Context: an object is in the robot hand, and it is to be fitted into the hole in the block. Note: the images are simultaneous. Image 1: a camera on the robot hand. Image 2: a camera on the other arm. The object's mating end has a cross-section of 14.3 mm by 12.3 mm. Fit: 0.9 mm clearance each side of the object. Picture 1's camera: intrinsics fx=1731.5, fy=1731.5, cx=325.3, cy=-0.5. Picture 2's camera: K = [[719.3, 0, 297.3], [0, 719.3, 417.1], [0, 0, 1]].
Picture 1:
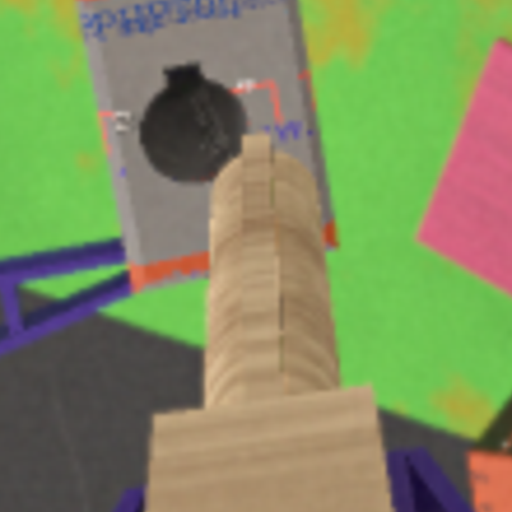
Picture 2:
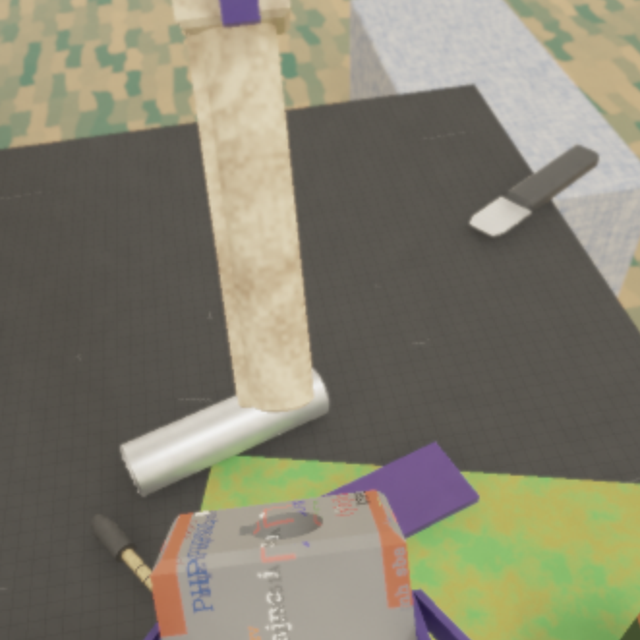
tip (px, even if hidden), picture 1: (264, 197)
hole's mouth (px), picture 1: (194, 131)
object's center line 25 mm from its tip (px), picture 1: (269, 289)
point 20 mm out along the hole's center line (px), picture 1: (213, 182)
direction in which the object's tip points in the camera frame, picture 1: [-0.05, -0.26, 0.96]
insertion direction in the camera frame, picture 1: [-0.18, -0.22, 0.96]
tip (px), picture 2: (282, 402)
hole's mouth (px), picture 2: (286, 525)
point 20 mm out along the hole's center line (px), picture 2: (272, 422)
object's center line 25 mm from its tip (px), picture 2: (266, 270)
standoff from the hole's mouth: 22.3 mm
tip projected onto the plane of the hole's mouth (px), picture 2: (297, 514)
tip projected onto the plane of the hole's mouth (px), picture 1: (239, 139)
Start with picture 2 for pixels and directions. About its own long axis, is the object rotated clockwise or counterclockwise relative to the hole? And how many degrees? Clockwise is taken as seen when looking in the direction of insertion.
1.4 degrees clockwise
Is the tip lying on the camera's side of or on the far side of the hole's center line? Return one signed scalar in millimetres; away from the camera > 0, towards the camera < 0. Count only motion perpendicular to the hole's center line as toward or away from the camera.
5.4
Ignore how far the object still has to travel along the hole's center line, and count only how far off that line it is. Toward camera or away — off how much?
5.4 mm away from the camera.
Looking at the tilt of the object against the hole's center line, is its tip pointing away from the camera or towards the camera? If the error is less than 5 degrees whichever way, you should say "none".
away
